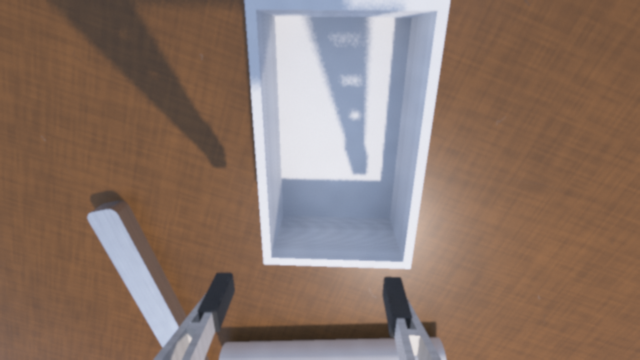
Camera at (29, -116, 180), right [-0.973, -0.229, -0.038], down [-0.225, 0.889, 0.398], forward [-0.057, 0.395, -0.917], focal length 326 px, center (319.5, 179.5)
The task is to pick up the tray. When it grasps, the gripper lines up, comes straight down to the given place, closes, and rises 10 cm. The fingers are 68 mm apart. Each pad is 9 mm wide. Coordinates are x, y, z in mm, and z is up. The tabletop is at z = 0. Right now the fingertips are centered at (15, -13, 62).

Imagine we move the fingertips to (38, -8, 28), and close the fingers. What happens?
A finger hits the tray on the way in.

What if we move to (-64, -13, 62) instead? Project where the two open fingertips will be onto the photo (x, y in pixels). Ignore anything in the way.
(397, 316) and (543, 320)

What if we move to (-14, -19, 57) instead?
(298, 277) and (444, 281)
